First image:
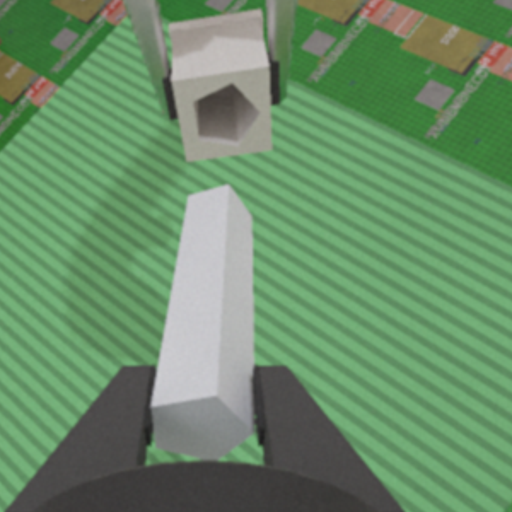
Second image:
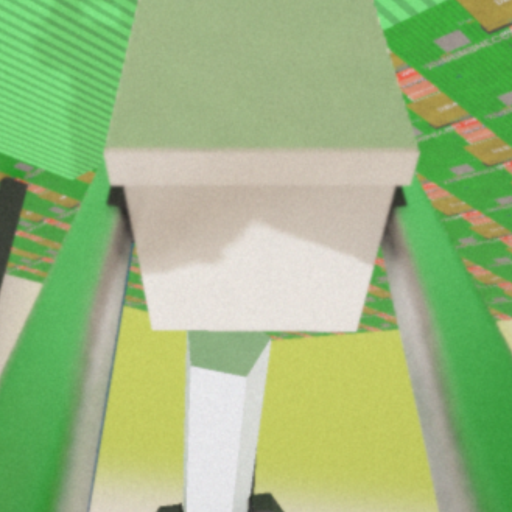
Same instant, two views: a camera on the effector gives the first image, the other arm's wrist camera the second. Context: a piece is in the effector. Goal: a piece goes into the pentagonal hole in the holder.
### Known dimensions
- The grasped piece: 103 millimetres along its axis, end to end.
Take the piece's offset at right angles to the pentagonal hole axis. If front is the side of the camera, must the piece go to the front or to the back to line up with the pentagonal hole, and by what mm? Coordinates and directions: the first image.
To the front, 7.9 mm.
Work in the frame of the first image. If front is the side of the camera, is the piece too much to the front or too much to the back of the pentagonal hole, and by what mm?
Too much to the back, 7.9 mm.
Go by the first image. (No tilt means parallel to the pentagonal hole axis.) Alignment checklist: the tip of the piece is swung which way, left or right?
right
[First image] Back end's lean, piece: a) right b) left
b
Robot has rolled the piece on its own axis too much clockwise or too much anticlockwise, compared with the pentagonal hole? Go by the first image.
clockwise
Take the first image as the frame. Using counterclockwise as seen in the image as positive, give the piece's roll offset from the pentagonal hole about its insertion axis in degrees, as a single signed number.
-7
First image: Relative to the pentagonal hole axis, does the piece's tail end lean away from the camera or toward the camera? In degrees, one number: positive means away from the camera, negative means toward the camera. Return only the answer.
-11
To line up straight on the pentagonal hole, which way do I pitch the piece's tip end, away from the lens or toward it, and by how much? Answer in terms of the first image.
Toward the lens, 11°
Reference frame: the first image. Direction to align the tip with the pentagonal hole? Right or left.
Right
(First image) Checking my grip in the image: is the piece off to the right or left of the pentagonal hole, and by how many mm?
Left, 6.3 mm
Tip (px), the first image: (217, 215)
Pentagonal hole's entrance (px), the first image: (224, 117)
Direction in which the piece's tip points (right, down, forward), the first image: [0.06, -0.67, 0.74]
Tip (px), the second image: (226, 340)
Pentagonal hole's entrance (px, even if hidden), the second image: (252, 250)
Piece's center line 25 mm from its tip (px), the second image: (222, 394)
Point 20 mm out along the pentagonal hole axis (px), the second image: (251, 299)
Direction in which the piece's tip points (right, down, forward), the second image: [0.05, -0.84, -0.54]
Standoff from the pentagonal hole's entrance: 54.4 mm
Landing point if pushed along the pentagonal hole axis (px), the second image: (222, 222)
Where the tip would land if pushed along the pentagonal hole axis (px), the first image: (211, 135)
